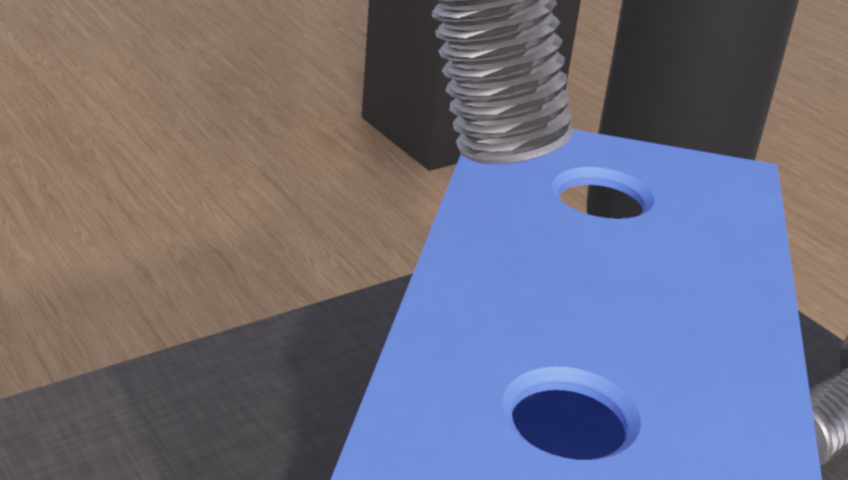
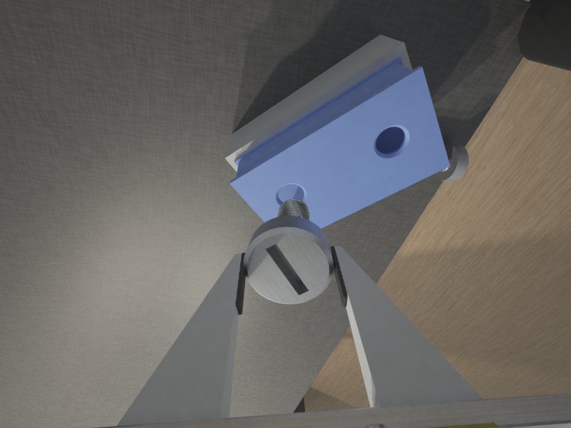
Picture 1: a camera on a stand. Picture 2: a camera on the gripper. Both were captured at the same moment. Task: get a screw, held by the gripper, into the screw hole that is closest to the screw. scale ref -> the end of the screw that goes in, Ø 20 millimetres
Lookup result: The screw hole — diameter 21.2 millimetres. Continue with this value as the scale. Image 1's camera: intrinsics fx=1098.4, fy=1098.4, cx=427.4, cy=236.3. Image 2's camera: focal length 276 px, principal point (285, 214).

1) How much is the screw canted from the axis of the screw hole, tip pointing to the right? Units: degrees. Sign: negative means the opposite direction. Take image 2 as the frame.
5
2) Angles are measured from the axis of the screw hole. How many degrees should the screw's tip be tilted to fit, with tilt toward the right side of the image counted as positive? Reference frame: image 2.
-5°
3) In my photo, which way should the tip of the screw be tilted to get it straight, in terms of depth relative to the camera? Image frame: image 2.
Toward the camera
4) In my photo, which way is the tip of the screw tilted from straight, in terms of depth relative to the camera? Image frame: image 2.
Away from the camera
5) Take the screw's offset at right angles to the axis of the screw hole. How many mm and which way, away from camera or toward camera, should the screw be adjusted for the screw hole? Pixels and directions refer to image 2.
20 mm away from the camera.
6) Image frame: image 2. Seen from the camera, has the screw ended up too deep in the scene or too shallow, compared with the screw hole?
Too shallow
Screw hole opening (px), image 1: (571, 410)
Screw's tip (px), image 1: (516, 142)
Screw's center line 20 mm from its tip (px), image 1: (497, 27)
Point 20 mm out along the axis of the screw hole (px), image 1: (589, 322)
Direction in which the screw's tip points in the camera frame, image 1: [0.19, 0.88, 0.43]
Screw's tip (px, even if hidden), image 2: (293, 212)
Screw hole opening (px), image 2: (291, 196)
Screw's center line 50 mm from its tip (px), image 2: (289, 253)
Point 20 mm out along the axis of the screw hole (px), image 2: (292, 211)
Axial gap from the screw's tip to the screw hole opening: 47 mm
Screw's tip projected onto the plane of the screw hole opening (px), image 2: (289, 175)
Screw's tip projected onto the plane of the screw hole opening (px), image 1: (483, 361)
